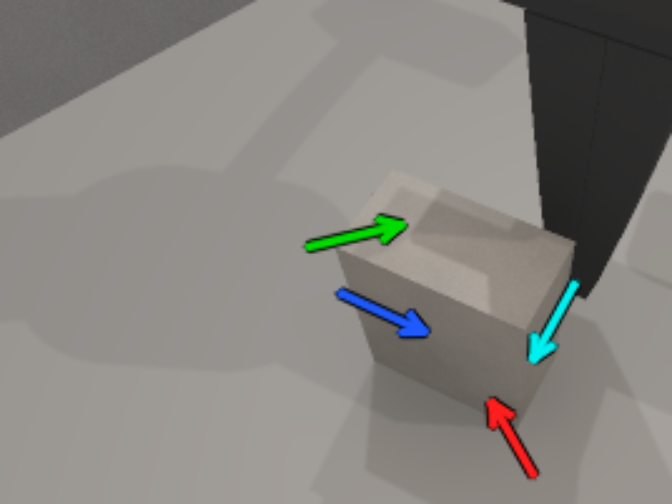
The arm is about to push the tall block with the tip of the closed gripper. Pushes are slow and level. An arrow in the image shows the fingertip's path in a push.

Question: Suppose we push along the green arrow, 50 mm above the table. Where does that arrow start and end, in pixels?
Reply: From [308, 246] to [401, 225]

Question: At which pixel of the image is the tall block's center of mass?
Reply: [460, 310]

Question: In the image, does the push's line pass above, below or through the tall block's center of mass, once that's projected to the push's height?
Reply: Above it

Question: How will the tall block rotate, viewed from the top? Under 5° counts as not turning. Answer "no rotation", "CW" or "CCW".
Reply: CW
